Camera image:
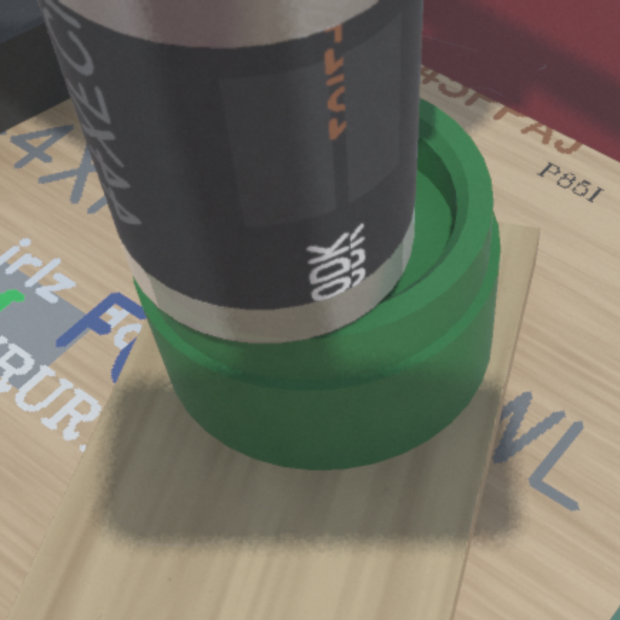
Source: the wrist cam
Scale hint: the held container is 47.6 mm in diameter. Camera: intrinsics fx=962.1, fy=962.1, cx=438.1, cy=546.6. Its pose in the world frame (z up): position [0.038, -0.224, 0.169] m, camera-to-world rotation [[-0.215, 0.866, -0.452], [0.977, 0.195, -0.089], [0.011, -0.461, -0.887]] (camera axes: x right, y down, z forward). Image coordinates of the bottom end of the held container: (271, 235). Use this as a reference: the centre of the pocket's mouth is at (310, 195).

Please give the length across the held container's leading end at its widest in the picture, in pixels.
262 px
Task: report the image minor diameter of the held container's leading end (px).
197 px
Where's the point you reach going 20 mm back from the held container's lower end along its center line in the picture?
(257, 138)
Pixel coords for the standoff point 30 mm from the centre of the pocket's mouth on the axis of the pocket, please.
(289, 35)
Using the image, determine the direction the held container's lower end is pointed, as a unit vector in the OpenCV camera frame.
[-0.05, 0.43, 0.90]
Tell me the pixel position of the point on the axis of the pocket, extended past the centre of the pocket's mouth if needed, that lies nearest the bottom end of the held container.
(309, 184)
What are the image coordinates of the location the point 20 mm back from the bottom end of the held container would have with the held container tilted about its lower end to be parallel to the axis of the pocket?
(252, 135)
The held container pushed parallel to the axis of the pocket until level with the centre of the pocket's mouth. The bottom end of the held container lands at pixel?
(273, 245)
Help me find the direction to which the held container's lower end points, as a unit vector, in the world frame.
[-0.02, -0.05, -1.00]
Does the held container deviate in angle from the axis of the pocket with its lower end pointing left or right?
Left
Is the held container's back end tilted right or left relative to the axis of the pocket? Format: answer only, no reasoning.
Right
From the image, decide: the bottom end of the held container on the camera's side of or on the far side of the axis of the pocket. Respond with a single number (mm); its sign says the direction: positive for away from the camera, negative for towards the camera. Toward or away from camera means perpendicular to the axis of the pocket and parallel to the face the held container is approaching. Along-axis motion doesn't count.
-10.7
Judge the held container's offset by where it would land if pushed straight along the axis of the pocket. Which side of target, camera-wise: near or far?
Near.
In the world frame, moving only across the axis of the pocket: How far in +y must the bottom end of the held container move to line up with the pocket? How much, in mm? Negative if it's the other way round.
2.9
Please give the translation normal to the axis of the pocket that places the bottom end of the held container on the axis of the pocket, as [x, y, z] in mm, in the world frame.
[-12.9, 2.9, 0.0]
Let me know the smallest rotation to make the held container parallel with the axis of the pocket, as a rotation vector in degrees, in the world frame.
[3, -1, 0]
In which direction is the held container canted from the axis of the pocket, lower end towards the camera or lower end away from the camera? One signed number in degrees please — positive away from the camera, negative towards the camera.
2
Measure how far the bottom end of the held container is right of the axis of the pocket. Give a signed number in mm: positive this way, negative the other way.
-7.7
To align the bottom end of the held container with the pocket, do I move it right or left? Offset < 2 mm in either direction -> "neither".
Right
